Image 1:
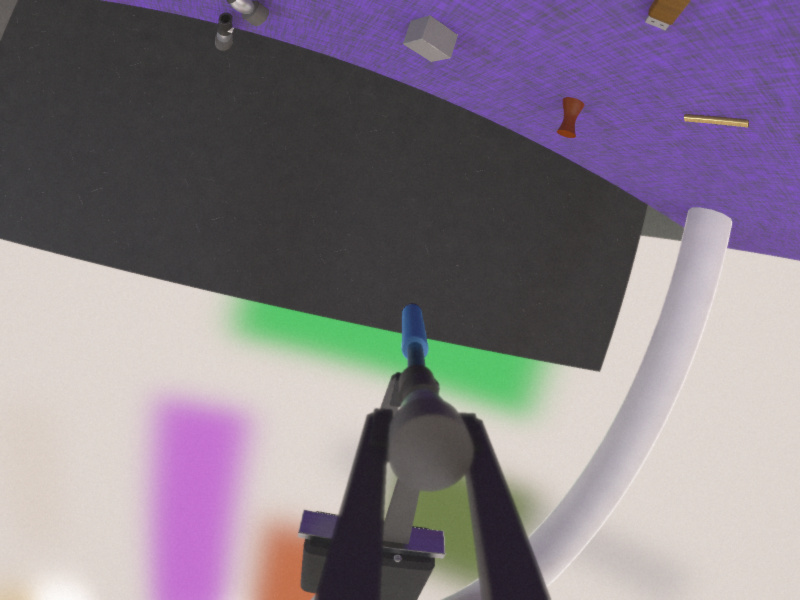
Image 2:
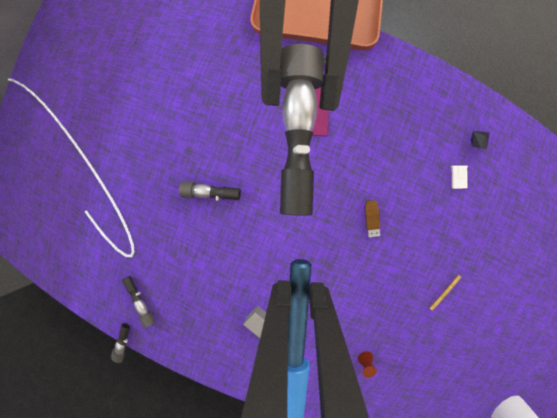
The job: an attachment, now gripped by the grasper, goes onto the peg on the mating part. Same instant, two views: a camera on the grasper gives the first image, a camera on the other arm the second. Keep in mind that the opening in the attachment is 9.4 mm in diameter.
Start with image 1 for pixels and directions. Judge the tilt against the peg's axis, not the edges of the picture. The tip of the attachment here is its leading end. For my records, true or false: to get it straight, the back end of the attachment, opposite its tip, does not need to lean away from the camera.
False
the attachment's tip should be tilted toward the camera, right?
yes
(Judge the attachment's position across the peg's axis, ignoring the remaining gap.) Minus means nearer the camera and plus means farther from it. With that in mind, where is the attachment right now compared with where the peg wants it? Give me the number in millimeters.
-8 mm
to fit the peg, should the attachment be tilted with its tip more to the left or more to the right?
right
